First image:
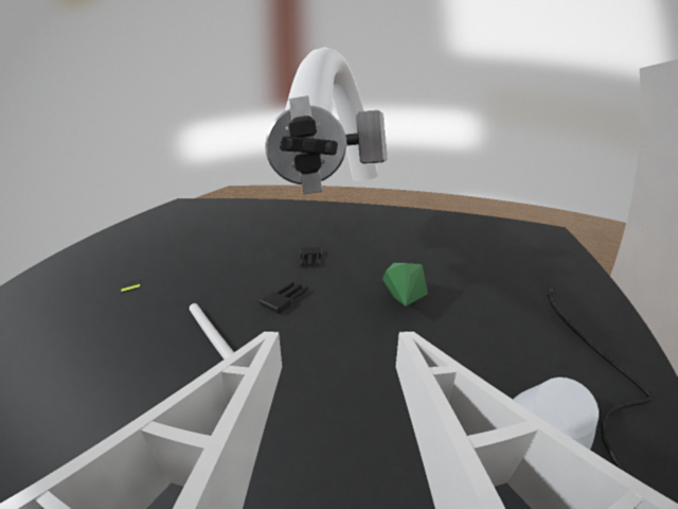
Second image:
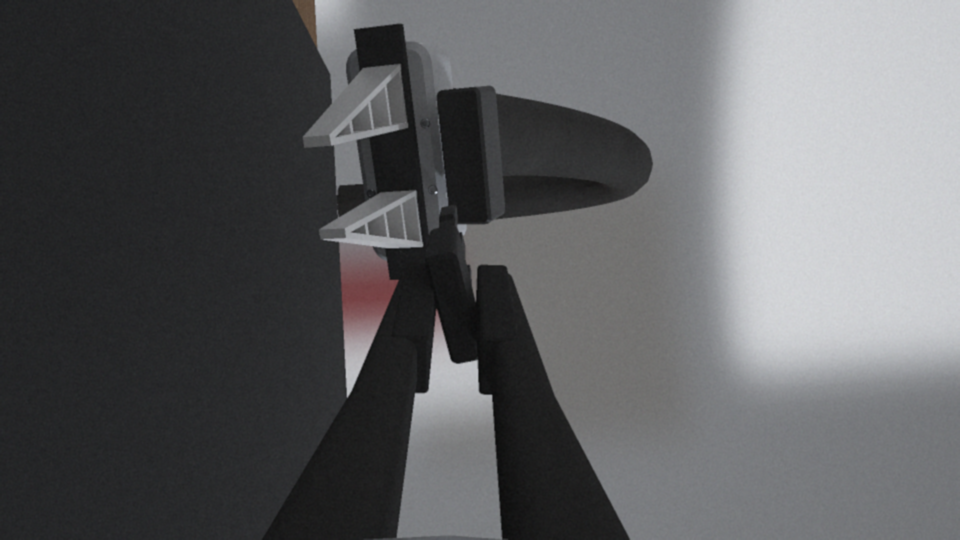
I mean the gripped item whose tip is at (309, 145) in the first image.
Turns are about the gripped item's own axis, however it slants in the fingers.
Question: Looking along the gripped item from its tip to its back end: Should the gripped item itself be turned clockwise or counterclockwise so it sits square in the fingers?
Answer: counterclockwise
